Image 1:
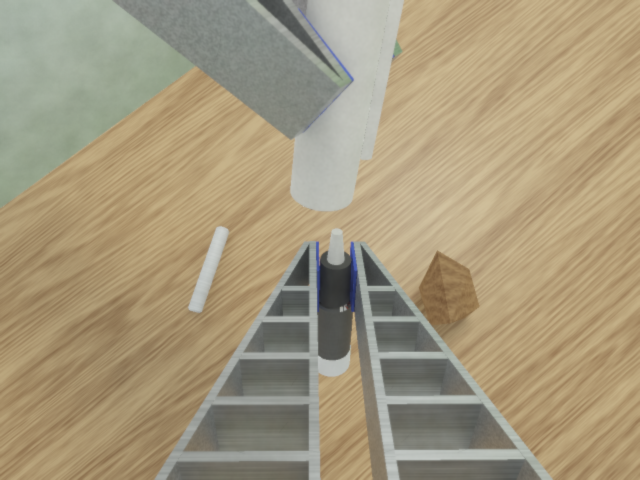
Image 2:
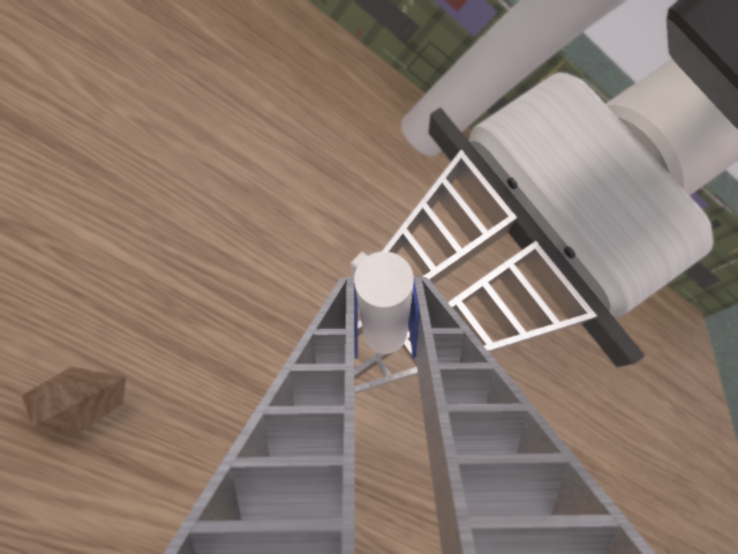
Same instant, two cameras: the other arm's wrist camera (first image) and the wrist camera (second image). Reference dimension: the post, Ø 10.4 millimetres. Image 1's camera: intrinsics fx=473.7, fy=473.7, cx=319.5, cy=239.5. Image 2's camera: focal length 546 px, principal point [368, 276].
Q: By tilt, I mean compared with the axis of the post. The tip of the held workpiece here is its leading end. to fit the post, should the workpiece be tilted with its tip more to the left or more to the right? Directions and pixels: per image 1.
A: right
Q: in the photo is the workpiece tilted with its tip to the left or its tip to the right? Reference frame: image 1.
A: left
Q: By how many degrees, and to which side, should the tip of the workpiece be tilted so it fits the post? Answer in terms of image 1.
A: 6° to the right
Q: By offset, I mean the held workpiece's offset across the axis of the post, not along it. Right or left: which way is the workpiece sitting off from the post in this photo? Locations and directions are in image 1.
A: left
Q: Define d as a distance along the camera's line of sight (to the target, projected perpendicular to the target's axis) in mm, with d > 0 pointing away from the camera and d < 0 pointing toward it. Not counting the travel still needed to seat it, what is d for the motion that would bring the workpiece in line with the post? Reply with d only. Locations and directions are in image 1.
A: 18.9
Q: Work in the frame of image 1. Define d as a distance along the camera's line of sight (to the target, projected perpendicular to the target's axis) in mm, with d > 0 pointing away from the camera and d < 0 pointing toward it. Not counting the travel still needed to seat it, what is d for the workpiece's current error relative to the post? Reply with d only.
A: -18.9
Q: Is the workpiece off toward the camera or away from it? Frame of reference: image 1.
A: toward
